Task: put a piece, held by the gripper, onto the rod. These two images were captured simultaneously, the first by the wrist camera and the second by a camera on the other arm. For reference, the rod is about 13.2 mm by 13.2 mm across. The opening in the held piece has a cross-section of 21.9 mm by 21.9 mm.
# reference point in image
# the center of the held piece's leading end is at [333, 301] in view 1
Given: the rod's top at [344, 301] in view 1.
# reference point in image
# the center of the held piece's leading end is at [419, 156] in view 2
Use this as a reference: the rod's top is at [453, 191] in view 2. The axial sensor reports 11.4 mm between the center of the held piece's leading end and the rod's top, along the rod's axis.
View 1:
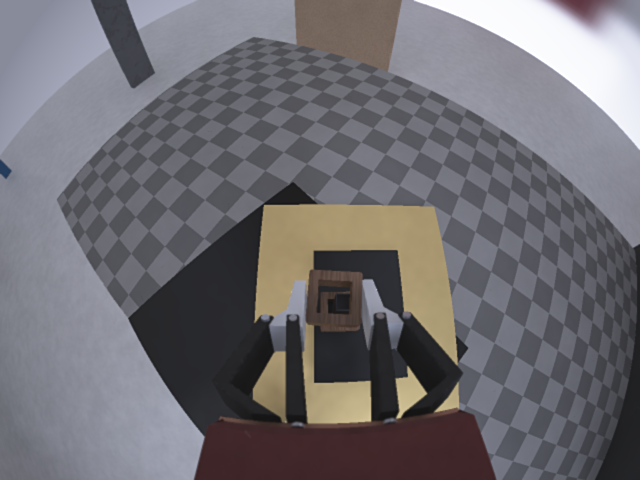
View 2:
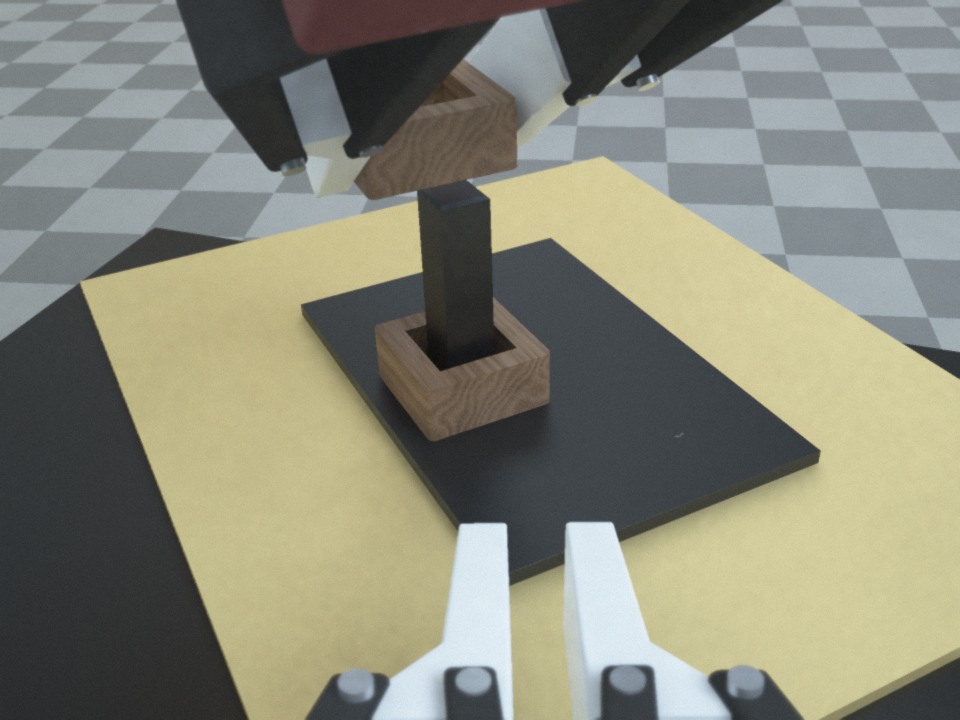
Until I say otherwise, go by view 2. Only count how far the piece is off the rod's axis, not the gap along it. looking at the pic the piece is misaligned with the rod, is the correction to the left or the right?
to the right
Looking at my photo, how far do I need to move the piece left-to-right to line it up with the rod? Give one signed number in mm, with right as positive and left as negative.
+7.4 mm
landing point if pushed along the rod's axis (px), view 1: [332, 304]
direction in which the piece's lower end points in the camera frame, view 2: [0.05, 0.83, 0.56]
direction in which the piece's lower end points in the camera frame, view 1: [0.01, 0.42, 0.91]
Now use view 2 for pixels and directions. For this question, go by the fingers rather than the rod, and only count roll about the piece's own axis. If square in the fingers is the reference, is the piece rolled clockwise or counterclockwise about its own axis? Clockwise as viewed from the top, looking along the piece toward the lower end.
clockwise
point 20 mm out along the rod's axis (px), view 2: [449, 110]
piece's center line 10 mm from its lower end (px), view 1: [334, 298]
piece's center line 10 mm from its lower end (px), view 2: [415, 114]
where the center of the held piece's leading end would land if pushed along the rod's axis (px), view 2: [422, 202]
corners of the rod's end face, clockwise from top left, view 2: [421, 187], [464, 177], [485, 194], [441, 205]
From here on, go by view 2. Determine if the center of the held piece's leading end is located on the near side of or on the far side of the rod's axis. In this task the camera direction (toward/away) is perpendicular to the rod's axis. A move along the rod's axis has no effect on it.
near side
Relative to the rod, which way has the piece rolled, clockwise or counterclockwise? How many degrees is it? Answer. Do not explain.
clockwise, 4°
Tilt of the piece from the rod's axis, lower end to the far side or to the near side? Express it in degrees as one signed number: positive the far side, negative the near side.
0
